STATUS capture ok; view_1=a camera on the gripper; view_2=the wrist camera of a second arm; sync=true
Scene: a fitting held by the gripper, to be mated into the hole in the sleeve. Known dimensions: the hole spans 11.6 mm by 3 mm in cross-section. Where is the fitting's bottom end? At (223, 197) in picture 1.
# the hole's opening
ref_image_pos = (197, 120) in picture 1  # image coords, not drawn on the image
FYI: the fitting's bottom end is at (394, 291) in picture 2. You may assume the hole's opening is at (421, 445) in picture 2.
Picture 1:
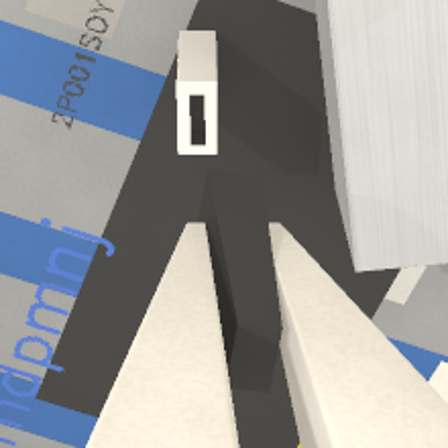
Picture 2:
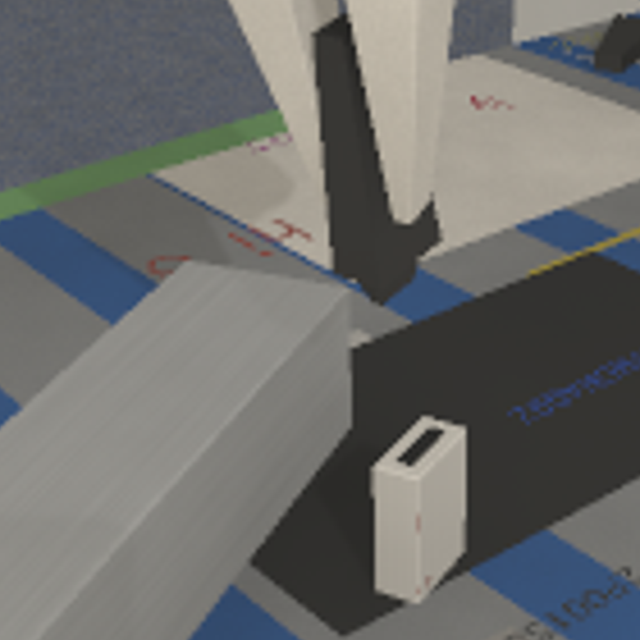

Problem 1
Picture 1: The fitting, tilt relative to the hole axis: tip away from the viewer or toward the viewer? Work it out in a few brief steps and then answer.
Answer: If it were straight, the fitting would be seen about 36° from end-on
It's seen about 26° from end-on
Its tail end leans 36 - 26 = 10° toward the viewer, so its tip points away from the viewer
So: Away
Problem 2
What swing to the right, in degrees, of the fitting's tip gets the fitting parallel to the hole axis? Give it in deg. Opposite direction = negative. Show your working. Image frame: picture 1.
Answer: Tip at (223, 197)
30 mm back along its center line: (242, 295)
If it were straight, that would be at (229, 327)
The difference has a component of 13.0 px to the right
At about 7.29 px/mm, that's 13.0 / 7.29 = 1.8 mm
Its tail end leans asin(1.8 / 30) = 3° that way, so its tip points to the left
So: +3
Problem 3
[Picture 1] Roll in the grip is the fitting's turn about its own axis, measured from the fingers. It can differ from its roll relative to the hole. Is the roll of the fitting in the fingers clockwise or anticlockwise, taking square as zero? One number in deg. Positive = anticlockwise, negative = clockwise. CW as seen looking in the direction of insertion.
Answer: -10
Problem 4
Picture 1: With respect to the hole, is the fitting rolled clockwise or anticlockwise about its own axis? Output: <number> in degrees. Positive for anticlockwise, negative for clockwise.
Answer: -10
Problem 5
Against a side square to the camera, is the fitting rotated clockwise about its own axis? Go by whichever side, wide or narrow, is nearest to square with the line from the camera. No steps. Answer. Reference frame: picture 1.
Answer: Yes
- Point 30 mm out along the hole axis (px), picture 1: (197, 213)
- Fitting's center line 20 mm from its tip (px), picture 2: (374, 175)
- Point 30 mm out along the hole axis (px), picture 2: (421, 272)
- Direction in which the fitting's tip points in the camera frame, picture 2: [0.12, 0.79, 0.59]
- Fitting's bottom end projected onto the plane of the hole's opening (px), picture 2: (395, 438)
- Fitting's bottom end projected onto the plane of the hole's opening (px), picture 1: (220, 119)
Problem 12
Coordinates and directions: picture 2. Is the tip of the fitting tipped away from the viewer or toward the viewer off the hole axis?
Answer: Away
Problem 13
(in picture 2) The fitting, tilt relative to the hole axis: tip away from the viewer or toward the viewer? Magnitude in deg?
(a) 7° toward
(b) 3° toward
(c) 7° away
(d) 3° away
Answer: c
